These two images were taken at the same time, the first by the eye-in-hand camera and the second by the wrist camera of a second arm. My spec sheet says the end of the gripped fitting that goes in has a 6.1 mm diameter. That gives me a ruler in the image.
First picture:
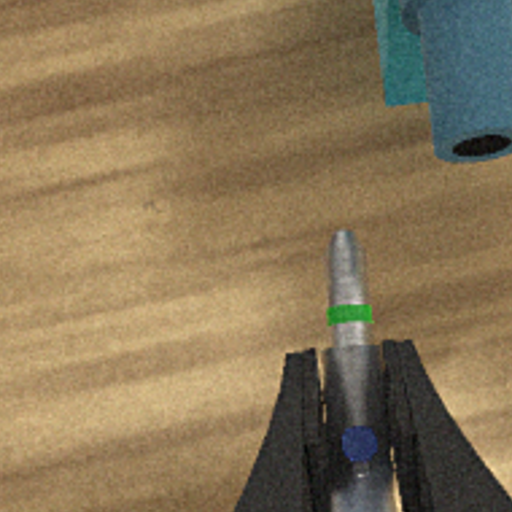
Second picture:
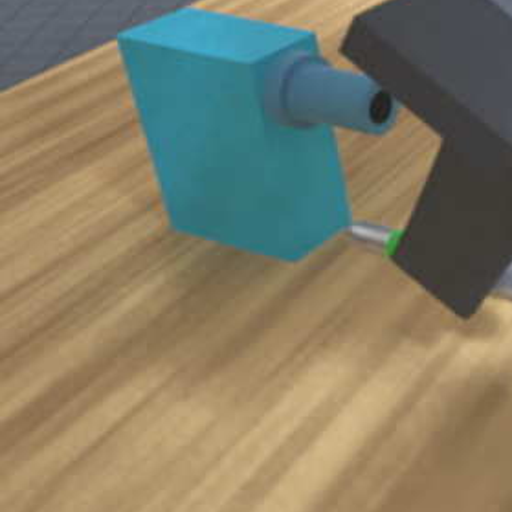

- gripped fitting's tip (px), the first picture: (342, 232)
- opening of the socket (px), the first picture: (481, 146)
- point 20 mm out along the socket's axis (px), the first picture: (502, 314)
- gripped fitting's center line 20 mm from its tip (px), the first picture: (354, 379)
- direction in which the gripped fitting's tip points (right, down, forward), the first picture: [-0.08, -0.99, 0.12]
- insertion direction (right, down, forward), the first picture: [-0.10, -0.99, 0.12]
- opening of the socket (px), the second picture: (380, 107)
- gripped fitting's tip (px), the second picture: (350, 232)
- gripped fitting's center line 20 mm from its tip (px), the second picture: (440, 257)
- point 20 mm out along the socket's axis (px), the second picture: (470, 126)
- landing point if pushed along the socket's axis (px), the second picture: (333, 227)
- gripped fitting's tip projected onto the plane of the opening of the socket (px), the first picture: (340, 205)
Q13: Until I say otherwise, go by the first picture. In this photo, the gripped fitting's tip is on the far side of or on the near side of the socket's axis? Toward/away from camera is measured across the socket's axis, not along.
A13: far side
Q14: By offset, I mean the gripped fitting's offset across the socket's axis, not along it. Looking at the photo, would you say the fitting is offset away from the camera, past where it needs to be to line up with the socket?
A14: Yes
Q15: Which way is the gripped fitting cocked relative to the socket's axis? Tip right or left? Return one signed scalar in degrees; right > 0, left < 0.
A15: 1
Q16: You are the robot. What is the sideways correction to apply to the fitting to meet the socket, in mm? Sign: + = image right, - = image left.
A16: +18.4 mm
